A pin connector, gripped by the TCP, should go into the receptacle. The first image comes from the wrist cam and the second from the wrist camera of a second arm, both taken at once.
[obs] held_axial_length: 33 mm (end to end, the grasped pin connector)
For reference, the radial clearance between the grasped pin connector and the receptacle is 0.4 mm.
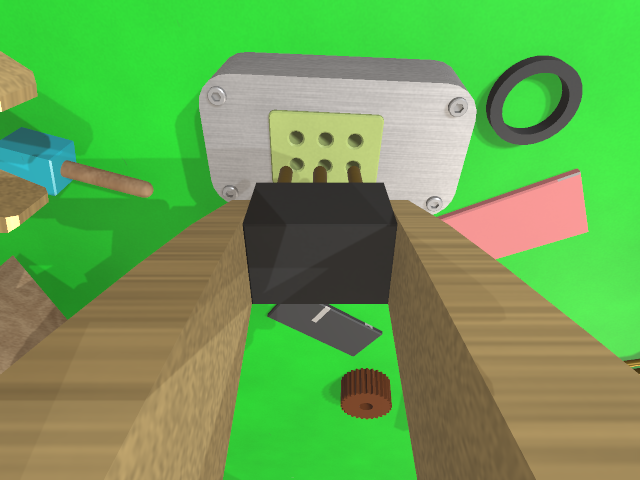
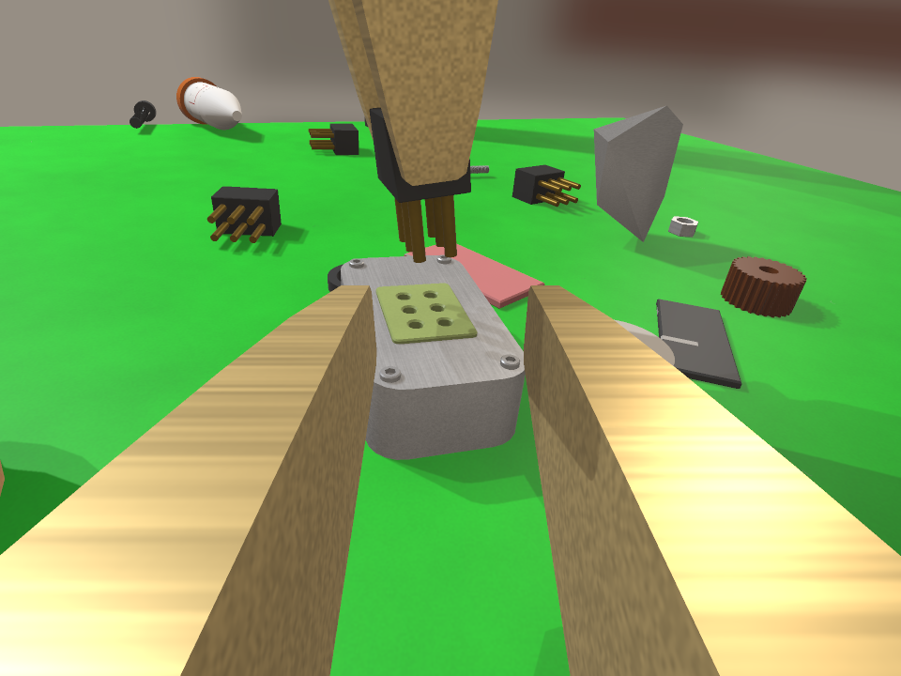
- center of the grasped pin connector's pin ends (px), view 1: (319, 187)
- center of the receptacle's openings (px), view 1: (324, 153)
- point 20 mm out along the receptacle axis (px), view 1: (320, 191)
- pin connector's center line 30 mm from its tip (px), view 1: (319, 257)
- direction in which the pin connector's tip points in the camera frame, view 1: [0.00, -0.53, 0.85]
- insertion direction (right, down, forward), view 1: [0.06, -0.63, 0.78]
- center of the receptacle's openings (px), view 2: (423, 308)
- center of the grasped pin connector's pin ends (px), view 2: (427, 247)
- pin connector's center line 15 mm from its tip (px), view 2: (421, 189)
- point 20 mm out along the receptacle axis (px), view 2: (427, 240)
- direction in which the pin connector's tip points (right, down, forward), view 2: [0.06, 0.86, 0.50]
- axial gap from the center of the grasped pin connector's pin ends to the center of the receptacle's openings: 1.8 cm
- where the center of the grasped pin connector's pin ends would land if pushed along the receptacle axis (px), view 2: (424, 308)
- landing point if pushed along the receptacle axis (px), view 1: (324, 153)
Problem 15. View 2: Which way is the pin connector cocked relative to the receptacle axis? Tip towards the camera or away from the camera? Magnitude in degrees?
towards, 2°
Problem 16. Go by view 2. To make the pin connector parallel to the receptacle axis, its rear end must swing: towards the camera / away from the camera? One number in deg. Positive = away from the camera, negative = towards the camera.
-2
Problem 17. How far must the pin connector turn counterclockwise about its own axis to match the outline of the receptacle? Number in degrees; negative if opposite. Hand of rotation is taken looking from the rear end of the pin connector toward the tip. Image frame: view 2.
-2
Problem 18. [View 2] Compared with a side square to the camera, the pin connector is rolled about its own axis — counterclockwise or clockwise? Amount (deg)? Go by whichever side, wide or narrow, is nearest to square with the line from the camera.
counterclockwise, 13°
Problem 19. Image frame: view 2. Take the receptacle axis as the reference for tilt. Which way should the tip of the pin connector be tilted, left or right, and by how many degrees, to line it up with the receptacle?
Left, 8 degrees
